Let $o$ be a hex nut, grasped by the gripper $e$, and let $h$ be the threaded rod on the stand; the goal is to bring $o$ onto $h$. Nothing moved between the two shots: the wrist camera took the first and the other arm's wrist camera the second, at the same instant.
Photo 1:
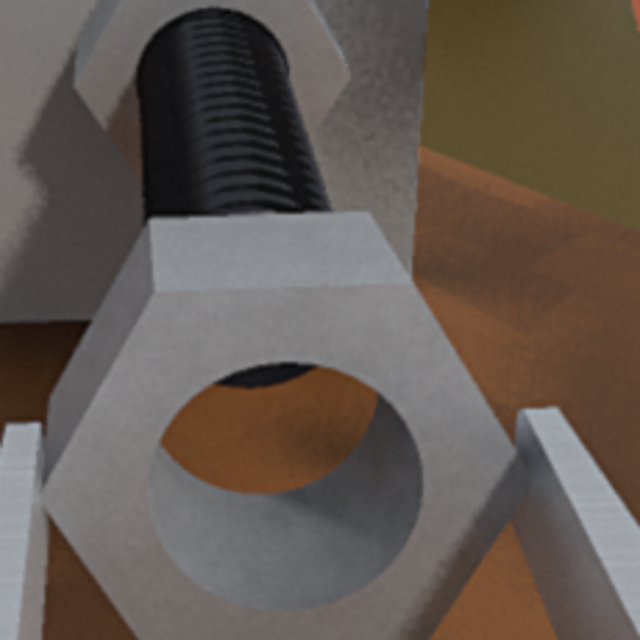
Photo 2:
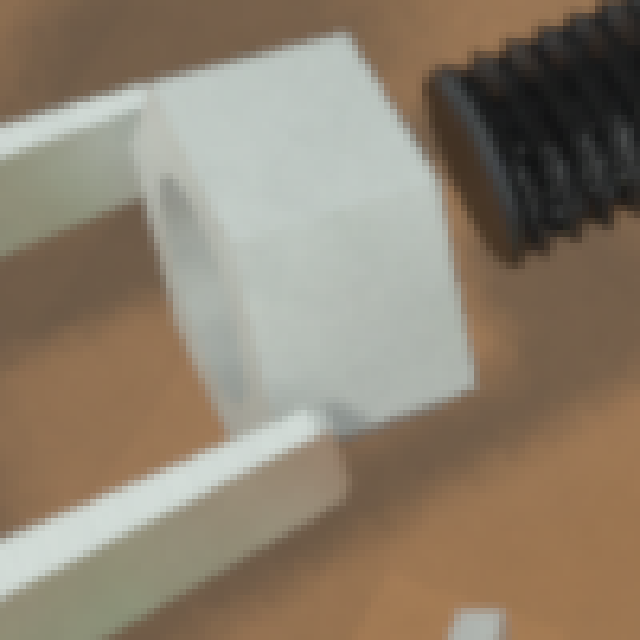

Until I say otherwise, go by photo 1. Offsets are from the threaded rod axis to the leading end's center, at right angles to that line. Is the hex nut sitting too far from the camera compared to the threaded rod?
Yes
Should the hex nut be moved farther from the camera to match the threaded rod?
No
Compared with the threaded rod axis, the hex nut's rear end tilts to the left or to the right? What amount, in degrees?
Right, 2°
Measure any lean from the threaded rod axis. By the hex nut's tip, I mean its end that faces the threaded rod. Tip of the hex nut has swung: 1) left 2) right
1
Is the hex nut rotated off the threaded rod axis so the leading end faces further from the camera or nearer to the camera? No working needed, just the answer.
Further
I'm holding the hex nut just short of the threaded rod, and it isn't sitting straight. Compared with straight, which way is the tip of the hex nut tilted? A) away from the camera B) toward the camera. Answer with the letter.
A
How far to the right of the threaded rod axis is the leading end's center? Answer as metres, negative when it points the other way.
-0.001
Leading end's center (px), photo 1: (260, 388)
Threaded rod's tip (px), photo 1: (252, 306)
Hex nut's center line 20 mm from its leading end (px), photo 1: (285, 487)
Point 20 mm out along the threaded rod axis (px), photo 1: (271, 418)
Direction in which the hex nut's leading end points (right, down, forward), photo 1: [0.01, -0.23, 0.97]
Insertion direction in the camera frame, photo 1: [0.01, -0.40, 0.92]
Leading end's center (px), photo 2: (389, 232)
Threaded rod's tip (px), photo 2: (466, 173)
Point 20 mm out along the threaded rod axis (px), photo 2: (290, 249)
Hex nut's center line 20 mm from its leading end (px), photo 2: (205, 289)
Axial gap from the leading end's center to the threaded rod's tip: 0.010 m
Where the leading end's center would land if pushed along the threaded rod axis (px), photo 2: (470, 196)
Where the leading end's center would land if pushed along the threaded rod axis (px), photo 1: (252, 337)
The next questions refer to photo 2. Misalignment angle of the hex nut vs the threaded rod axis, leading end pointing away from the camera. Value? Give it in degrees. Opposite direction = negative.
8
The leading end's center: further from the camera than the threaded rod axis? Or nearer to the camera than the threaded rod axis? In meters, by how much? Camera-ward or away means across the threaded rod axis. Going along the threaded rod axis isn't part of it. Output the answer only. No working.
Further, 0.003 m
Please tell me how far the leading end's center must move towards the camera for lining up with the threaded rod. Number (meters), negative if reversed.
0.003
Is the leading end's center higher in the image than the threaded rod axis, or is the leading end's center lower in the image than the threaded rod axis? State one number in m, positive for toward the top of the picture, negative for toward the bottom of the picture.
-0.002
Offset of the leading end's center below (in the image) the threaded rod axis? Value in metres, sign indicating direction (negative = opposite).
0.002
